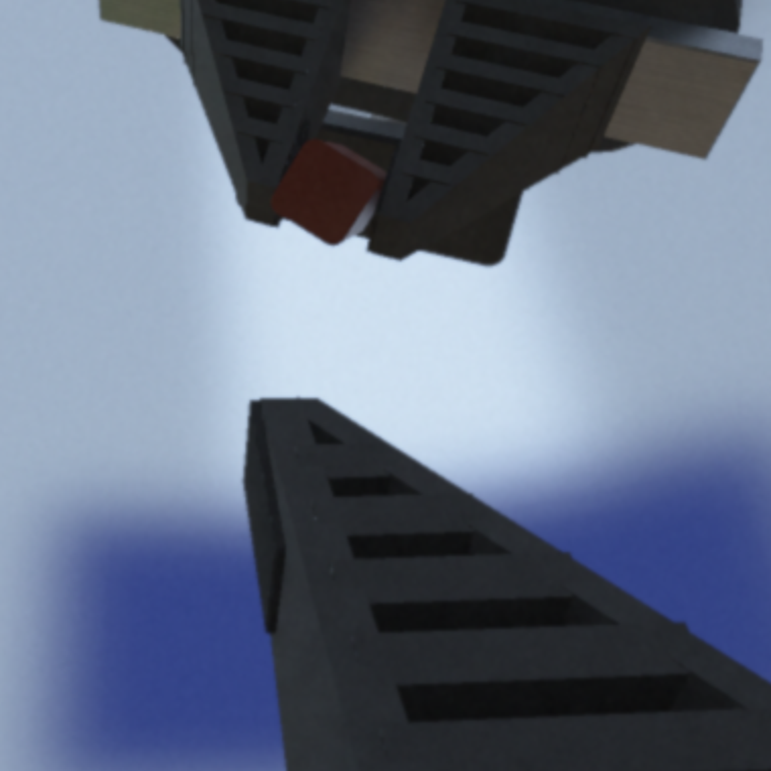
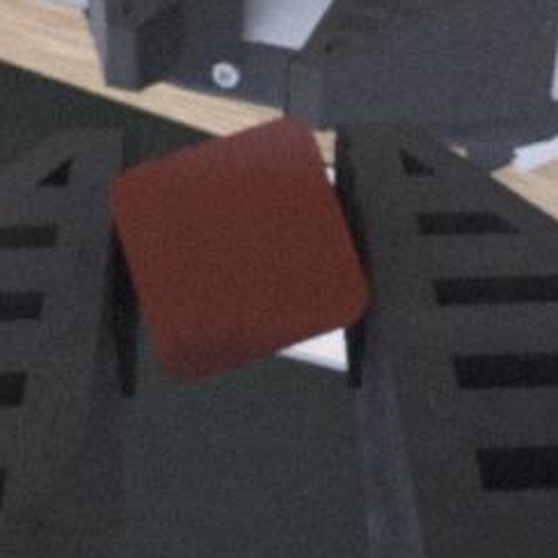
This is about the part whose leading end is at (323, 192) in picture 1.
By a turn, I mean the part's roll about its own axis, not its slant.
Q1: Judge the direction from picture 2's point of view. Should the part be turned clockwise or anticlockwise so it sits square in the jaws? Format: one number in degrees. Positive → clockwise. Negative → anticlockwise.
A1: 17
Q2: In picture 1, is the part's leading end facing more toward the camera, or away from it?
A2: Toward
